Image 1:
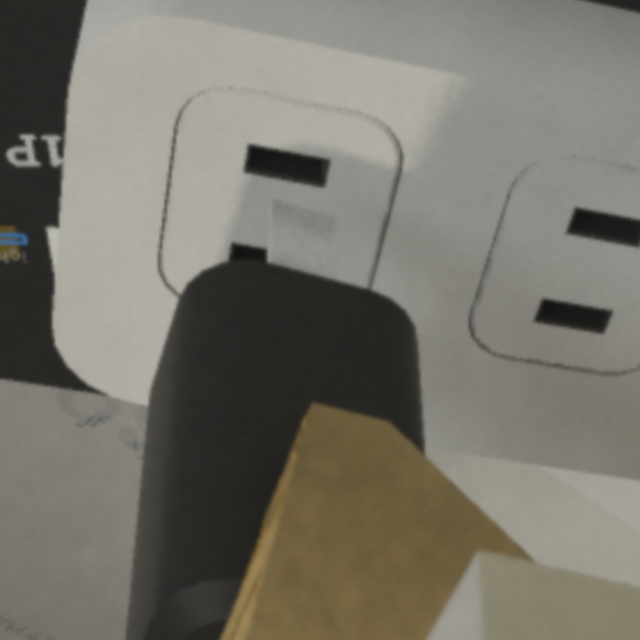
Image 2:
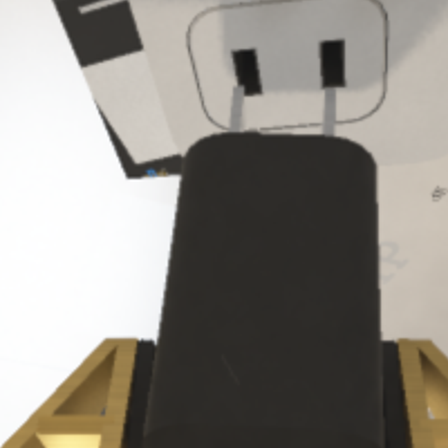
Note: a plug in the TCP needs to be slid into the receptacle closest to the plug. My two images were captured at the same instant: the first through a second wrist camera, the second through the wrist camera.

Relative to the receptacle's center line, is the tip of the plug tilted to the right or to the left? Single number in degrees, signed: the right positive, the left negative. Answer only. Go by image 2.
2.5

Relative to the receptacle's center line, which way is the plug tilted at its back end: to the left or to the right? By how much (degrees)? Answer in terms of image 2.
2.5° left

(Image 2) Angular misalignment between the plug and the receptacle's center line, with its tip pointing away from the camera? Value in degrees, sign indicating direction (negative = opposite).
1.0

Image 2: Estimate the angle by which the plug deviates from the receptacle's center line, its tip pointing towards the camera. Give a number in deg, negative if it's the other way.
-1.0

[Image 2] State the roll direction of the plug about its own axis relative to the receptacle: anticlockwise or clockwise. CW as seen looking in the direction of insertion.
clockwise

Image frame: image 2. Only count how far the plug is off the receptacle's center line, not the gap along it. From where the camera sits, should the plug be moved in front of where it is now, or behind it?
behind

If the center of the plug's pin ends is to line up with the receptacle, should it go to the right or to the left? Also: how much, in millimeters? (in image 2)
0.9 mm right

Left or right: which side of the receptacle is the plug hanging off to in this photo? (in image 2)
left
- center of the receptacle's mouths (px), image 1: [277, 215]
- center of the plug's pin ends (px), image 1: [283, 260]
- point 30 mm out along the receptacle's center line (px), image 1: [264, 417]
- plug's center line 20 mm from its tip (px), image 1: [281, 392]
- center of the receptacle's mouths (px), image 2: [289, 69]
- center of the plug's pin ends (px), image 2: [284, 104]
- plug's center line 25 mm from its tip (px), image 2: [275, 243]
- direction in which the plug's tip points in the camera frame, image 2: [0.06, -0.88, 0.47]
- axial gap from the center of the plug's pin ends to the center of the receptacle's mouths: 8.1 mm
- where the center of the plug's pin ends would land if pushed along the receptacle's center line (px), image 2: [283, 64]
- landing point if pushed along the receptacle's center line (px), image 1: [286, 210]

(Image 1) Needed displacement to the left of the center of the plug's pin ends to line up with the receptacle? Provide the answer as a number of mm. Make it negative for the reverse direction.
1.0
